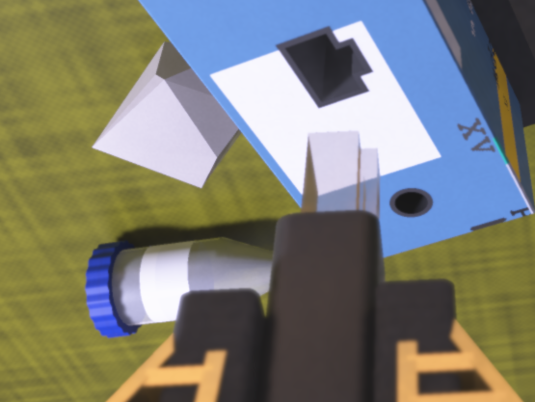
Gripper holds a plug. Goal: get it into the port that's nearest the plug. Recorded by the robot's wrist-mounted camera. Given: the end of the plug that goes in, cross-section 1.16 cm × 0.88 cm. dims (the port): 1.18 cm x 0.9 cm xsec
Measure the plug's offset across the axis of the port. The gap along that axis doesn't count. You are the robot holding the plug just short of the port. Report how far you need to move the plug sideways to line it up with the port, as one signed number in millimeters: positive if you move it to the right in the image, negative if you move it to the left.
-3 mm
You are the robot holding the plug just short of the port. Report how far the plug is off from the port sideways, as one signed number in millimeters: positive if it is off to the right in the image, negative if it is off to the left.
+3 mm
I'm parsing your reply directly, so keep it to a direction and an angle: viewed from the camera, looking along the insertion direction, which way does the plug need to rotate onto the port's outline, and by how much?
counterclockwise 20.9°
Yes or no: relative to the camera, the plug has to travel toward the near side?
No
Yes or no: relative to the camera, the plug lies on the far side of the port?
No
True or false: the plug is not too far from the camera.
True
